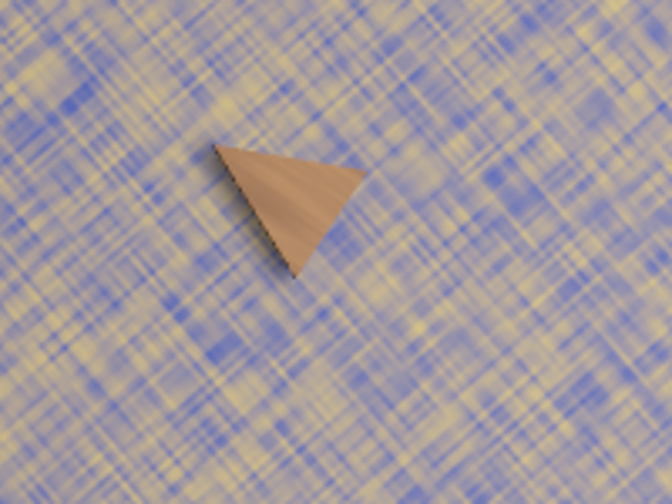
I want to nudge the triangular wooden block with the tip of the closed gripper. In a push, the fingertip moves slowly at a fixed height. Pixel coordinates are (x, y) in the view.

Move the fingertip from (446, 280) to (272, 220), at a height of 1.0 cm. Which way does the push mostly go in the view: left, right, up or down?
left

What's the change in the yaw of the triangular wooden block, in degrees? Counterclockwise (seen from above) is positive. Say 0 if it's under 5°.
-36
